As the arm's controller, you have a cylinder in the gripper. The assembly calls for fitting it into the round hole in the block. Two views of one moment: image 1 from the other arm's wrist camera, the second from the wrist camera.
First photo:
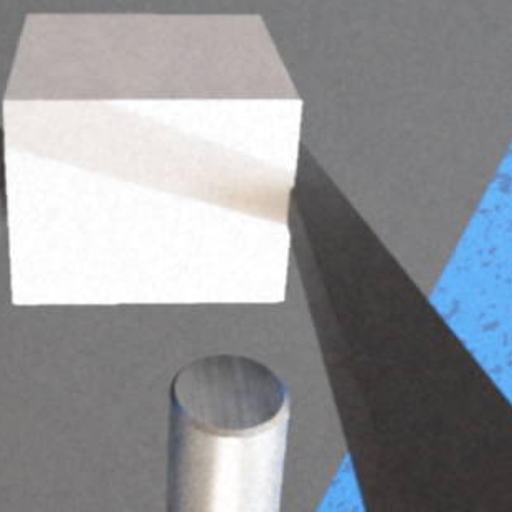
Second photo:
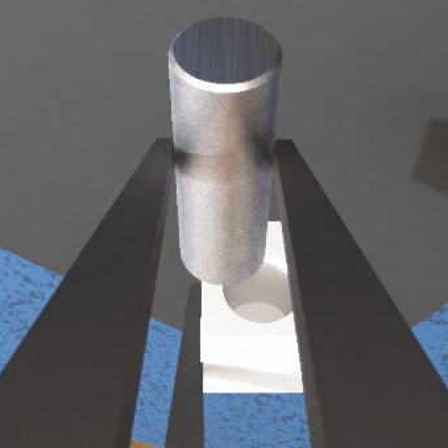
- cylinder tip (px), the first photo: [229, 390]
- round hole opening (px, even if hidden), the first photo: [169, 249]
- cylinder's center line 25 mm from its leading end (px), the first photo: [223, 488]
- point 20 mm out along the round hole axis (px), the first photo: [166, 338]
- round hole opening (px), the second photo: [261, 287]
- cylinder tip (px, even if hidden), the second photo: [223, 250]
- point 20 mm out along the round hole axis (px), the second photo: [265, 249]
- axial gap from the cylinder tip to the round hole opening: 28 mm
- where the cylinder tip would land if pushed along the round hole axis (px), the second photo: [222, 303]
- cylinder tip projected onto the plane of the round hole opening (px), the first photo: [237, 266]

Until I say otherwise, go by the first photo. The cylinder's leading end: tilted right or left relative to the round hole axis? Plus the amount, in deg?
0.0 degrees

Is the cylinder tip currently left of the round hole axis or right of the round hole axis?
right

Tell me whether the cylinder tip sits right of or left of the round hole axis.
right

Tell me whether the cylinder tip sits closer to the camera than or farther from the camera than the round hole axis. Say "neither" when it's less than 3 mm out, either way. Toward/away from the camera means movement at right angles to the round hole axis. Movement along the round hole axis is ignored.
closer

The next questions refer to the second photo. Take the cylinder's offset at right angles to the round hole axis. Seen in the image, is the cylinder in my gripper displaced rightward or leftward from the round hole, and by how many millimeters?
Leftward, 12 mm

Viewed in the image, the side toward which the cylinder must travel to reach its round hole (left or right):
Right
